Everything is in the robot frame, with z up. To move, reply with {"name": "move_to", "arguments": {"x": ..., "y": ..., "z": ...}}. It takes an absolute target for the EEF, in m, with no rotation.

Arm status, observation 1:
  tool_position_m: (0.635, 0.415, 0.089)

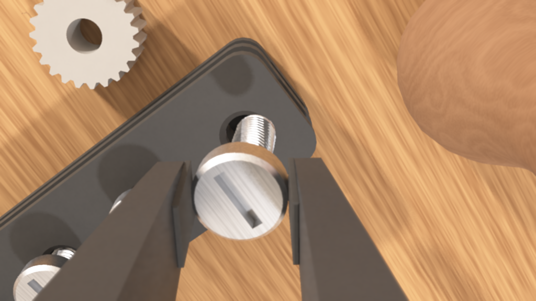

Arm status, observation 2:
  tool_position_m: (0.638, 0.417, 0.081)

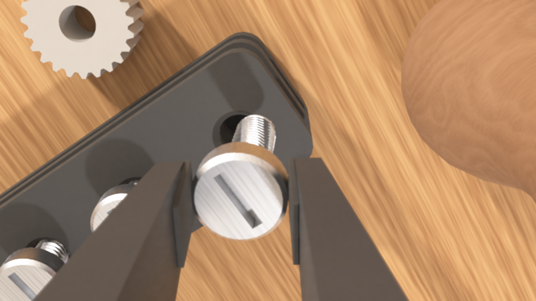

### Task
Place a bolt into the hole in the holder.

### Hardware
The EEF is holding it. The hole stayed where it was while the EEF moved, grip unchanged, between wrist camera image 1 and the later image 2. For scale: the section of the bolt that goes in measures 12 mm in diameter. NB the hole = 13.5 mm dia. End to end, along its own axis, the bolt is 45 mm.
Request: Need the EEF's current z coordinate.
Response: 0.081 m
